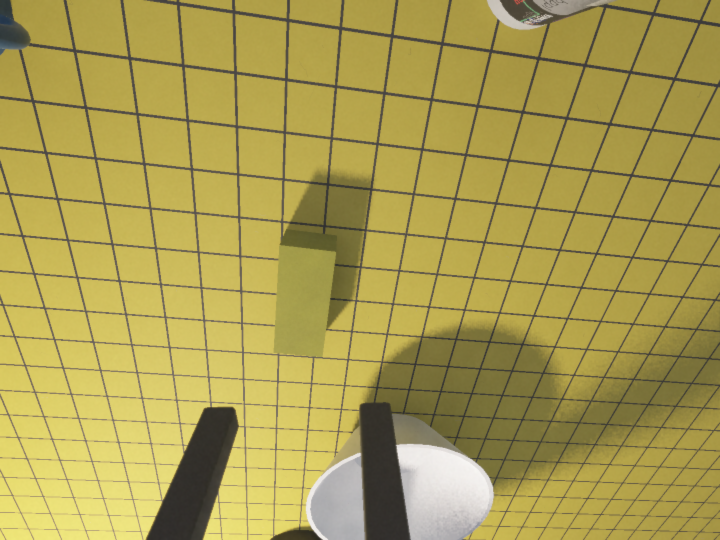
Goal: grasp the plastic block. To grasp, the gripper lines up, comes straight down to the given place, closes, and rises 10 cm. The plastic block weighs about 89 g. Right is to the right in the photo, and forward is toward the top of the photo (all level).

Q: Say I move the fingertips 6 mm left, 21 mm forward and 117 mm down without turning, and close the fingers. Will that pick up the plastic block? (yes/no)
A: yes

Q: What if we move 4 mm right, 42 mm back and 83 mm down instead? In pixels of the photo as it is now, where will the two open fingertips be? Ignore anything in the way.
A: [286, 360] and [360, 358]

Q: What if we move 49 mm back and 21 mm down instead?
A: [263, 451] and [357, 448]

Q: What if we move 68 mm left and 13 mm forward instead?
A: [54, 395] and [185, 392]

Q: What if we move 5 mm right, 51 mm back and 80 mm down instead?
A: [289, 373] and [362, 371]
